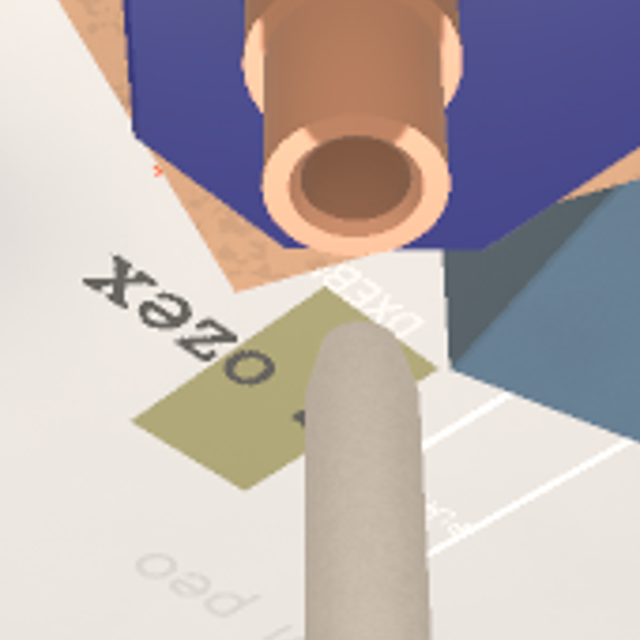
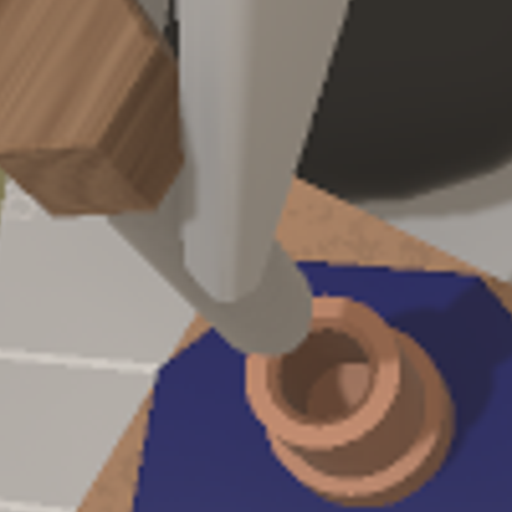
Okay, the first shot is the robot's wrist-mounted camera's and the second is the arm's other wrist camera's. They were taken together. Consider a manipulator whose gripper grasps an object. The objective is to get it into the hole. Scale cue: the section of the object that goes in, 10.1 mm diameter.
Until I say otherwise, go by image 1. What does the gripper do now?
It's lined up and straight, so slide it straight in.
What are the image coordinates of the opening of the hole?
(356, 187)
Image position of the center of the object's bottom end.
(360, 348)
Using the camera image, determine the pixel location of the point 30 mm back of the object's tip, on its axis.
(368, 627)
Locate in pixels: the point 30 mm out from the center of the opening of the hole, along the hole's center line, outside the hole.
(362, 433)
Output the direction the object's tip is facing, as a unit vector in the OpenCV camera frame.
[-0.02, -0.83, 0.55]
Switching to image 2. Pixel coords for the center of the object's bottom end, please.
(277, 322)
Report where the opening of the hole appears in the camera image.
(321, 371)
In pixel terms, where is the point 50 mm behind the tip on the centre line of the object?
(125, 146)
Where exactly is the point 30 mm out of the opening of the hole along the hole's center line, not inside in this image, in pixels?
(254, 293)
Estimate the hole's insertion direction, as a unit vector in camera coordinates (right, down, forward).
[0.35, 0.26, 0.90]
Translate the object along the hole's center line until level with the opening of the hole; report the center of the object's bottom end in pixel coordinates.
(320, 371)
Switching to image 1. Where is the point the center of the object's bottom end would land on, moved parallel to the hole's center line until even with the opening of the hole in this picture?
(356, 189)
